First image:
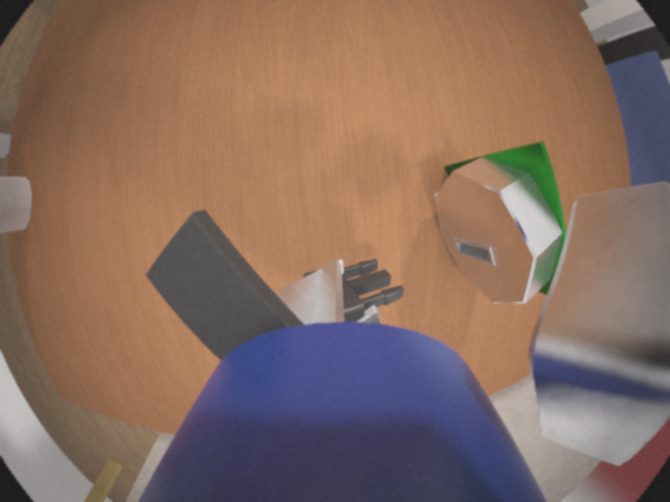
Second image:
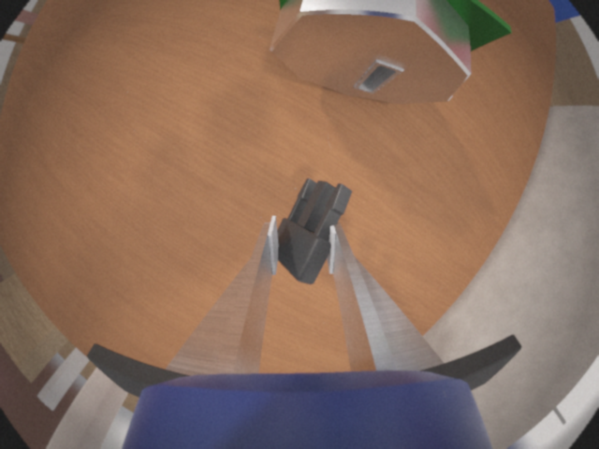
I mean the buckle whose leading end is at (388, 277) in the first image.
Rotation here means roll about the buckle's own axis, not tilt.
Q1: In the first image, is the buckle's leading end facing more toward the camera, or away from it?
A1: away

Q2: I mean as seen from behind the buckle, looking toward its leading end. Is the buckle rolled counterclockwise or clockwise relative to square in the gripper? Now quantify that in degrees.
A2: clockwise, 31.2°

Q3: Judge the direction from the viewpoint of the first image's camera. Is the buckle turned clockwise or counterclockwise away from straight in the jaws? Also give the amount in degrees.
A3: clockwise, 31.2°
